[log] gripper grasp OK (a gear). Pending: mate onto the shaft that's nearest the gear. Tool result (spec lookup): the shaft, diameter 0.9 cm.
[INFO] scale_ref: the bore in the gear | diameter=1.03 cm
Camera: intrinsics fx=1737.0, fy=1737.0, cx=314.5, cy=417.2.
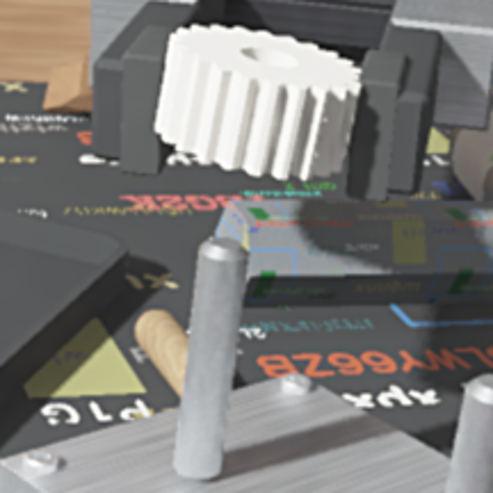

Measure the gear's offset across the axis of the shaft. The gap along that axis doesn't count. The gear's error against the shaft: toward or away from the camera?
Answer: Away
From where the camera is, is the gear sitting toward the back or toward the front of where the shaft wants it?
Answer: back
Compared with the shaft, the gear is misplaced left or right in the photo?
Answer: Right
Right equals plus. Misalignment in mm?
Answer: 2.2 mm
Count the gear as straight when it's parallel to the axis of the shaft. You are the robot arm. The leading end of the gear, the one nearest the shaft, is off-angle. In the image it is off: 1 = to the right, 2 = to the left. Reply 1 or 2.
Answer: 2
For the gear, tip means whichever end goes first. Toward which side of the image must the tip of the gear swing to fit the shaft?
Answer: Right
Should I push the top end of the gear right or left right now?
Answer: Left
